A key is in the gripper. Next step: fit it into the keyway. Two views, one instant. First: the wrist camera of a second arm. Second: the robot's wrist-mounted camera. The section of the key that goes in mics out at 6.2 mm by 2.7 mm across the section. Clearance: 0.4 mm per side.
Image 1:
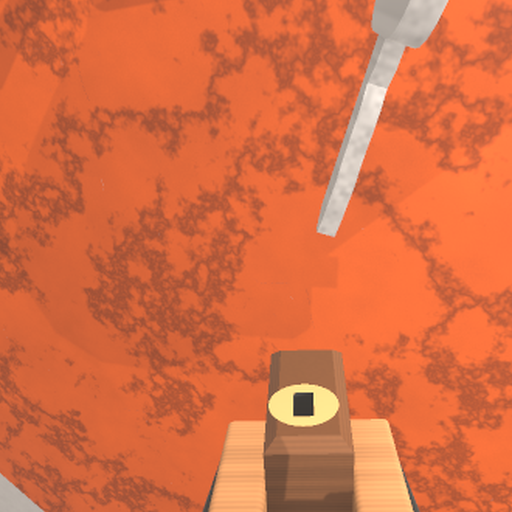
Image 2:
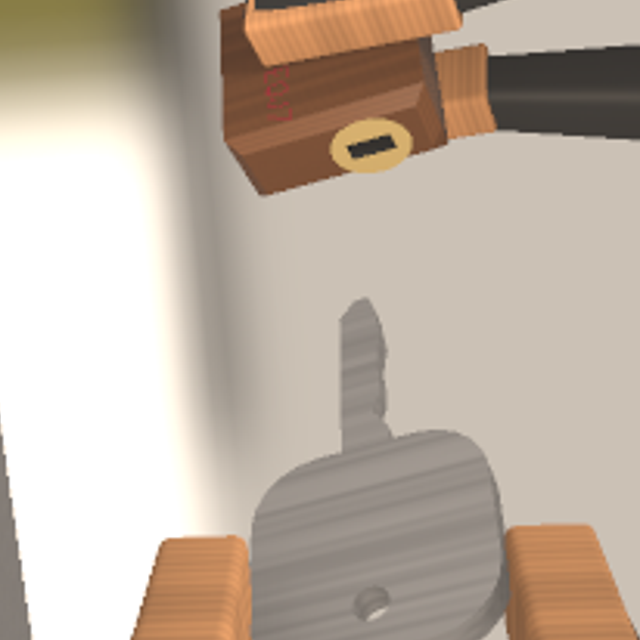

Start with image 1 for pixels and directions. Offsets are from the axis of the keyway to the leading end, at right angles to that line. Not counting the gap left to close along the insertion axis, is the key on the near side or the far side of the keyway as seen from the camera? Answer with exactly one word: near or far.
far
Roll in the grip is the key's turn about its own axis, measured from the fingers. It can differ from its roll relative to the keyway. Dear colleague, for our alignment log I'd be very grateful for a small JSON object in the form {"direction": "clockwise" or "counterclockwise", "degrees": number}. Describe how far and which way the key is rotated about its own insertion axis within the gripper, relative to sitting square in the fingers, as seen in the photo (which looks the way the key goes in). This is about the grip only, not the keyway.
{"direction": "counterclockwise", "degrees": 18}
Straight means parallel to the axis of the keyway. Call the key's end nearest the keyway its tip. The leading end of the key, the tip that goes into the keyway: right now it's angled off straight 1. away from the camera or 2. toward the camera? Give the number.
1
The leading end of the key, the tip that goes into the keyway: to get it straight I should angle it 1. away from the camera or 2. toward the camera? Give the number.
2
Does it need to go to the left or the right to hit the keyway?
left
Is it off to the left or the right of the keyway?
right
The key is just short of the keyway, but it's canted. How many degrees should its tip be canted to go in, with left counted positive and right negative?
-18°
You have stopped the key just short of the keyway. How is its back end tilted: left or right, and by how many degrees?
Right, 18°
